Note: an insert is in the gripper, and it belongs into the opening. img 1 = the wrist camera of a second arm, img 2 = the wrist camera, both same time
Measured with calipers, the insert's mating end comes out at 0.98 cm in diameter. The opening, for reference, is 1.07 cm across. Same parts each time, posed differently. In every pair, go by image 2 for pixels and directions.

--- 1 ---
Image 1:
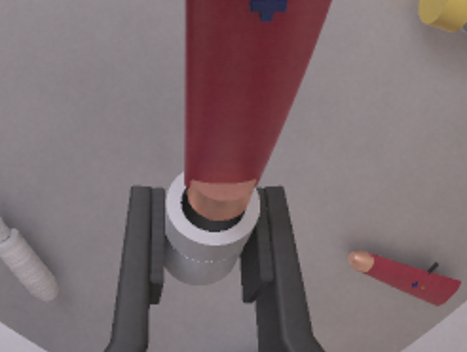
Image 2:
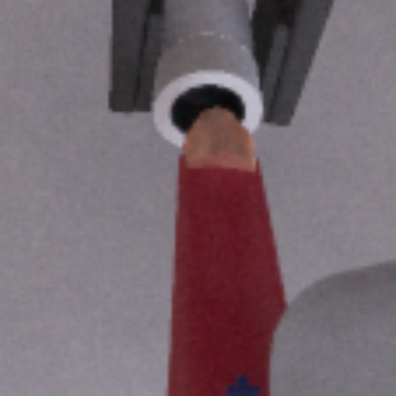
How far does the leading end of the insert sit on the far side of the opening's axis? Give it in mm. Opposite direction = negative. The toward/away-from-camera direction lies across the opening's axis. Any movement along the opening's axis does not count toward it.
-3
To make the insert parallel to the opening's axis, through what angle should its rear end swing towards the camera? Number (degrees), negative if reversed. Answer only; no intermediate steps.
3.2

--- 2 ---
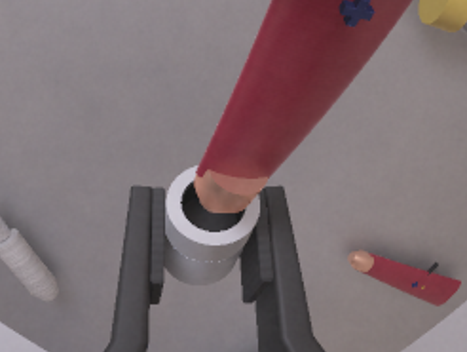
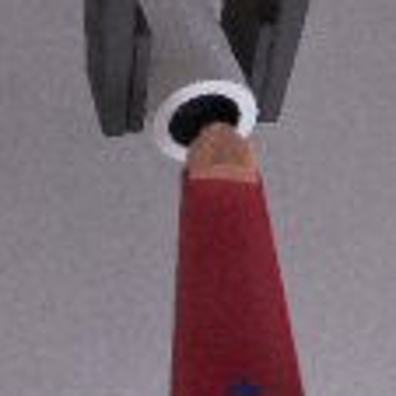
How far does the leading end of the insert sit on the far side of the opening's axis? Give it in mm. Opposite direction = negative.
-1

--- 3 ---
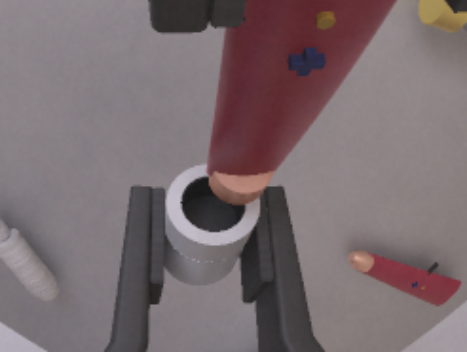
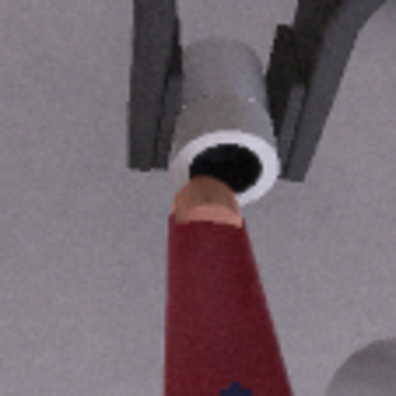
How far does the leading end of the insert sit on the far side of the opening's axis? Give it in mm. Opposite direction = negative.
2
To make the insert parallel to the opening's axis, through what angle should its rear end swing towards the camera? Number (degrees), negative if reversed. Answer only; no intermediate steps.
-8.5

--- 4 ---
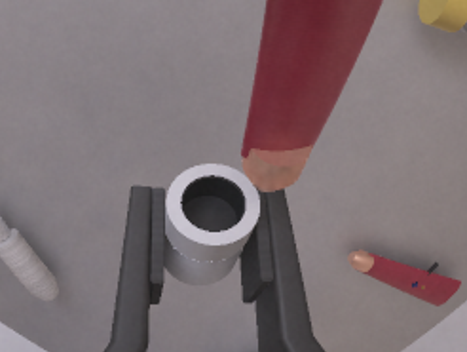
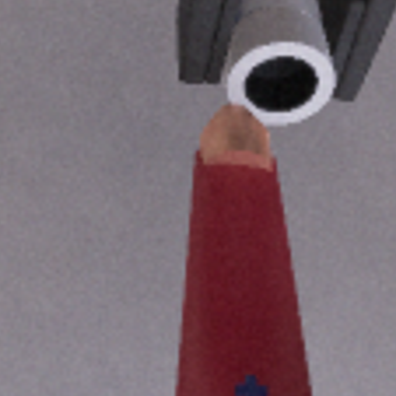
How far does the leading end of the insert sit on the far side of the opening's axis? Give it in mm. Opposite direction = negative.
-2
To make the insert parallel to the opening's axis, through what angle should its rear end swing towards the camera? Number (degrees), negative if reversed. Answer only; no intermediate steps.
3.9

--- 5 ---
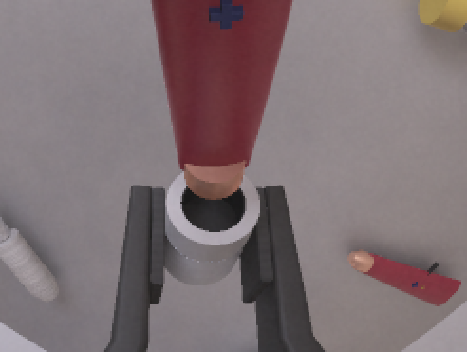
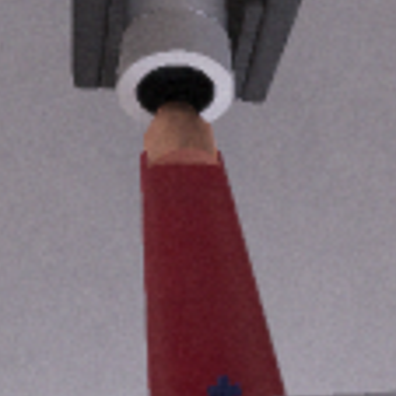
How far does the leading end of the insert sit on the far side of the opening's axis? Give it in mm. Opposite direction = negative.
3
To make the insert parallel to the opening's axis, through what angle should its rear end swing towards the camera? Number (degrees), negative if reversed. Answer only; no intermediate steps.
-0.3
